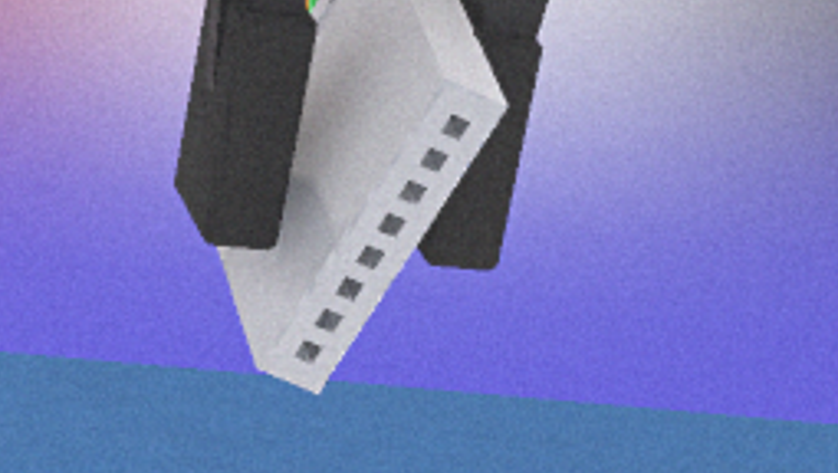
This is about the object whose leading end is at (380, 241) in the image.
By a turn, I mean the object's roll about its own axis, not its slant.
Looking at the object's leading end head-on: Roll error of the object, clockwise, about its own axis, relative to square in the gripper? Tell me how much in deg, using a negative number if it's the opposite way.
19.1

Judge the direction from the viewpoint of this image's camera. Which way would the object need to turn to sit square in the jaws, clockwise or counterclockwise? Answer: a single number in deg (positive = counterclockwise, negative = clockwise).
19.1

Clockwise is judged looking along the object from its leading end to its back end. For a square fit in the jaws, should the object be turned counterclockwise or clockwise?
counterclockwise
